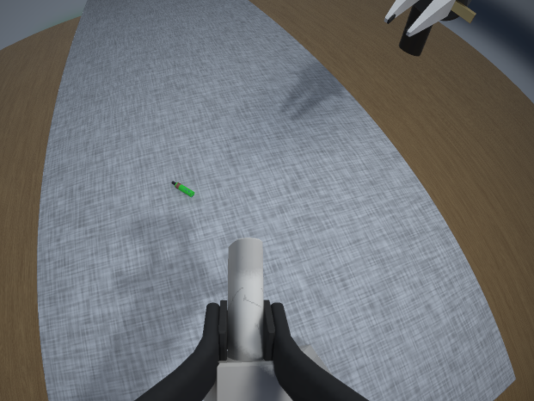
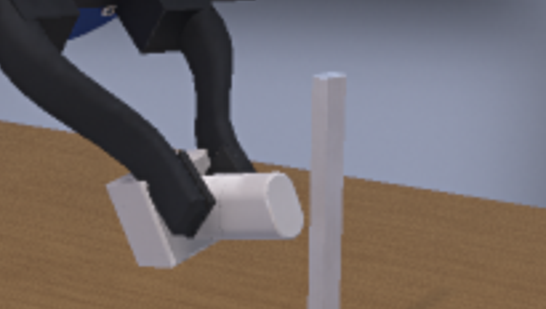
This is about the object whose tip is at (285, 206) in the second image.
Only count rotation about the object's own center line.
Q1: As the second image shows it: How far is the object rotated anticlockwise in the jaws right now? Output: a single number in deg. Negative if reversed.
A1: 15
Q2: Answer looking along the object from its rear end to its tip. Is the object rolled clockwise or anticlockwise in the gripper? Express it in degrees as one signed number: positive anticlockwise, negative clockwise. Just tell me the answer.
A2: -15
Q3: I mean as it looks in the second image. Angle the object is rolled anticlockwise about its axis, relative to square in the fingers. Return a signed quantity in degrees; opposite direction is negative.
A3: 15
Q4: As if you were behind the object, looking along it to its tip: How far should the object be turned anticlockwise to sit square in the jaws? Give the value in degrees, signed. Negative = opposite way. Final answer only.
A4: 15
